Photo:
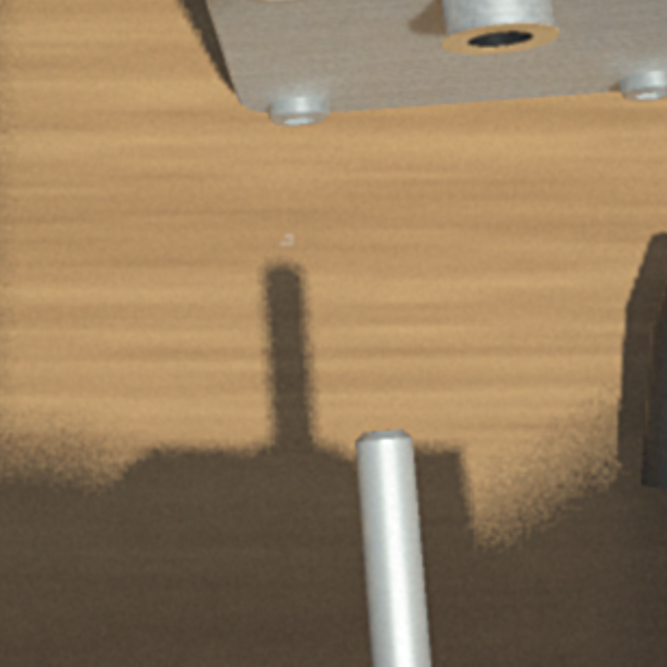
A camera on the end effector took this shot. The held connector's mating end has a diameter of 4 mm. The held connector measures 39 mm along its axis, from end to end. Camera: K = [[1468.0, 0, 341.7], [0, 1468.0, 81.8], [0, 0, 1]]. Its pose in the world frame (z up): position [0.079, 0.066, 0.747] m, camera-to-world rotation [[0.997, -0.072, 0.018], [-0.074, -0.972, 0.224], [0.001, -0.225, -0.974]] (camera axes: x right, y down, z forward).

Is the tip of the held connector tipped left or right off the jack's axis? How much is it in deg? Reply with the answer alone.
0°
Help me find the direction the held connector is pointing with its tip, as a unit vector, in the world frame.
[0.00, 1.00, 0.00]
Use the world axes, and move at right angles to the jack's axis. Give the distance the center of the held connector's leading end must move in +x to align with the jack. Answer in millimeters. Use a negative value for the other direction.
10
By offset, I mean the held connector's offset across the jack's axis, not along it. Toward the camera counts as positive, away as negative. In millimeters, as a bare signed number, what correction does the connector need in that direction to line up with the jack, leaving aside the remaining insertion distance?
5
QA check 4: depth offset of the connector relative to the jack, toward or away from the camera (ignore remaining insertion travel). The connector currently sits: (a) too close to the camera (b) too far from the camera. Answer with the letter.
b
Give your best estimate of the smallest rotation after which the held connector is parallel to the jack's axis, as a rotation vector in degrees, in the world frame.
[0, 0, 0]
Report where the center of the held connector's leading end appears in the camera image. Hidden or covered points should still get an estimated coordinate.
[382, 430]
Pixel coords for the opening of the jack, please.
[500, 39]
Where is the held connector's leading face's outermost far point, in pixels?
[383, 430]
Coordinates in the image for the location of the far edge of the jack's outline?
[499, 47]
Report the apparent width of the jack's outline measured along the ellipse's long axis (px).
67
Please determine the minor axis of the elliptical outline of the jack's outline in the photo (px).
16
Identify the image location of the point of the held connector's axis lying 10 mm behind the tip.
[394, 580]
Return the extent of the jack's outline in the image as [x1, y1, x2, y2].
[466, 30, 534, 47]
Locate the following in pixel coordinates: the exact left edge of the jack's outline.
[466, 42]
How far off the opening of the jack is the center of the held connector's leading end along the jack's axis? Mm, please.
26 mm
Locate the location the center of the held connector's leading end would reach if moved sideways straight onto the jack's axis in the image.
[539, 419]
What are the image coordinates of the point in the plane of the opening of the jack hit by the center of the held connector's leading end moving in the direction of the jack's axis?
[354, 68]
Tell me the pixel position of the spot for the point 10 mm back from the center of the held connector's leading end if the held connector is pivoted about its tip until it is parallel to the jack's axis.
[394, 580]
